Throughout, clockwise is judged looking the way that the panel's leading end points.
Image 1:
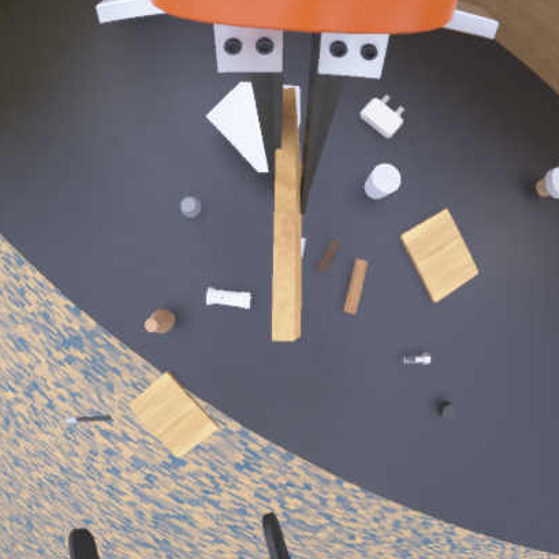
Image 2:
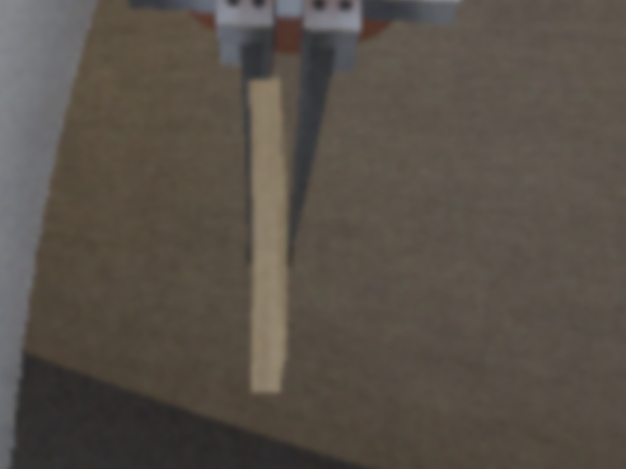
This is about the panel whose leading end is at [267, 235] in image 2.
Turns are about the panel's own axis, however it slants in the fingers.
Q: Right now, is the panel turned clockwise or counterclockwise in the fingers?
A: Clockwise

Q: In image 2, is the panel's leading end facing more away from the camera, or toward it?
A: Toward
